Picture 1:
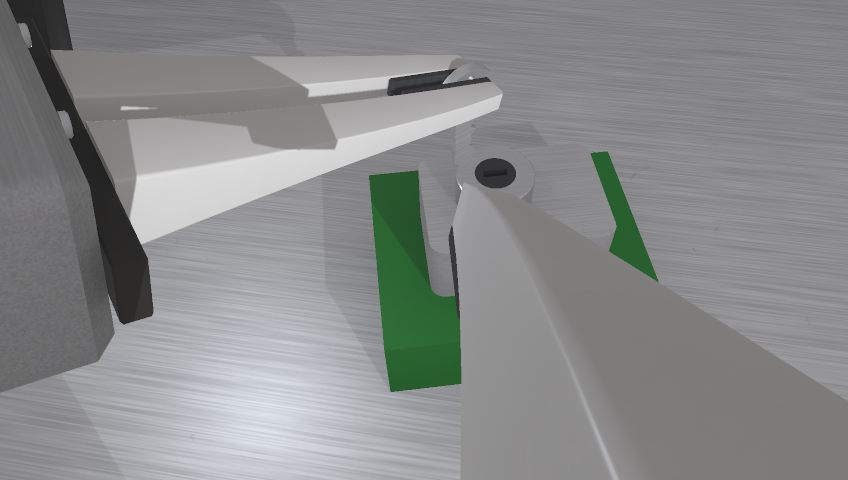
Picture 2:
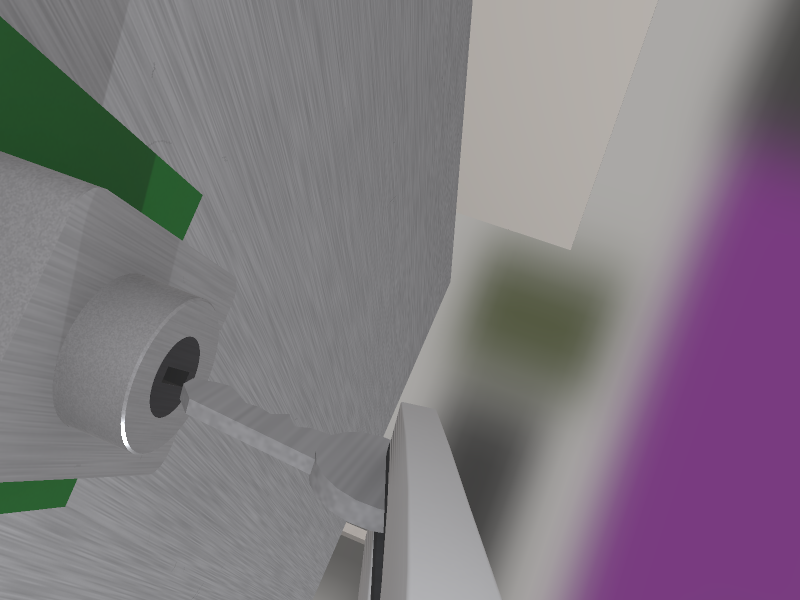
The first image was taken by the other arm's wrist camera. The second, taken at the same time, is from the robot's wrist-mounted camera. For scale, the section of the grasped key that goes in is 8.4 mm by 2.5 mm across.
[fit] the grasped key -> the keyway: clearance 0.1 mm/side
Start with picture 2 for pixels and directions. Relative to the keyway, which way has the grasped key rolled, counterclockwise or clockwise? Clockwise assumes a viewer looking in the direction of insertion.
counterclockwise

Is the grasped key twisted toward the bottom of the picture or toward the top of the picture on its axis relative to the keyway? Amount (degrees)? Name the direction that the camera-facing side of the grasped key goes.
down, 26.2°

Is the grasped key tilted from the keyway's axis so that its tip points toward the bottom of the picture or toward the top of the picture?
up

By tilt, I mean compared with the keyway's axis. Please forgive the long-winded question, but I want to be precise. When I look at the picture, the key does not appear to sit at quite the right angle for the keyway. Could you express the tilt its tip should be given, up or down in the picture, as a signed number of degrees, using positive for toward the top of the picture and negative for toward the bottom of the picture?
-3.3°

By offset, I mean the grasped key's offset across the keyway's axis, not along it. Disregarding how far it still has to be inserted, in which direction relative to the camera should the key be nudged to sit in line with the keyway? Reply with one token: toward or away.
away

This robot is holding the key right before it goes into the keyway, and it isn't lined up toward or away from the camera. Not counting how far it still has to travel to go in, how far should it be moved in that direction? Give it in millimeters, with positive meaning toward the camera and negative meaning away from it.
-11.6 mm
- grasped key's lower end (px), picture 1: (463, 162)
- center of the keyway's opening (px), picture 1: (495, 173)
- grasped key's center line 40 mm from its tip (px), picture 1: (466, 72)
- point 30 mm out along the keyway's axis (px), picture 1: (501, 107)
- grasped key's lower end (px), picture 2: (186, 388)
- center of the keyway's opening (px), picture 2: (175, 377)
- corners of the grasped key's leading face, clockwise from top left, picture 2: (183, 383), (192, 378), (189, 392), (179, 398)
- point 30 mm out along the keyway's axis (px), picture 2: (338, 443)
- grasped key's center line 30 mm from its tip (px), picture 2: (364, 473)
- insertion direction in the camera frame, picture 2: [-0.92, -0.33, 0.19]
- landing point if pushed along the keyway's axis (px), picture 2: (143, 370)
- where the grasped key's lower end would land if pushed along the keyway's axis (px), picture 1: (462, 177)
